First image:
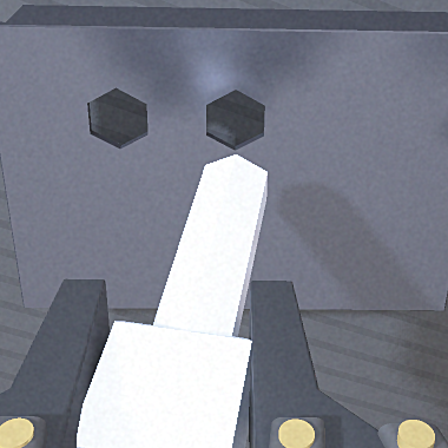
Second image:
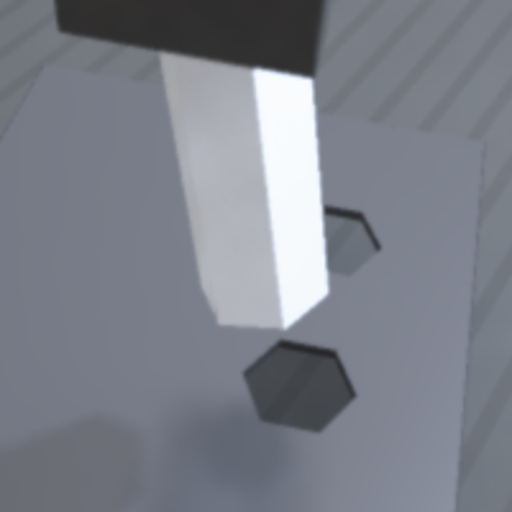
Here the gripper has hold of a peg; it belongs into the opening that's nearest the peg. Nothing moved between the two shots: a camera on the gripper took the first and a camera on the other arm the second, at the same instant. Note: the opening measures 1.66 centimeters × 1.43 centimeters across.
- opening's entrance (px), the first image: (235, 120)
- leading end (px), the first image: (236, 182)
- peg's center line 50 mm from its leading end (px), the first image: (185, 372)
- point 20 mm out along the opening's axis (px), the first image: (235, 158)
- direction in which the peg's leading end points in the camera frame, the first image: [0.16, -0.62, 0.77]
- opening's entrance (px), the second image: (299, 384)
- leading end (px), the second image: (263, 290)
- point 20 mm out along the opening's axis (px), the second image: (313, 295)
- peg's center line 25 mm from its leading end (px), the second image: (240, 111)
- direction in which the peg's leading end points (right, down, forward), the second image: [0.11, 0.78, 0.61]
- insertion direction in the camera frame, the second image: [-0.05, 0.64, 0.77]
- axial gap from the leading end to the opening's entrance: 19.5 mm
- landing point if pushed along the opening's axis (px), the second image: (255, 377)
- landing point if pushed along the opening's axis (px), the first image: (236, 143)

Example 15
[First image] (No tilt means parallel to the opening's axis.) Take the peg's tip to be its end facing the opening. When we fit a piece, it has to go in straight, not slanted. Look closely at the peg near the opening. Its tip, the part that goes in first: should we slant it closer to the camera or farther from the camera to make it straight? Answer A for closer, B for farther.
B

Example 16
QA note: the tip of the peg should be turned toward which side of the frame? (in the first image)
Left

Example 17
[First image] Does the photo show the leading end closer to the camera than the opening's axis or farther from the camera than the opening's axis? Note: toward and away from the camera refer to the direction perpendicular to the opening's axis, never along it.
farther
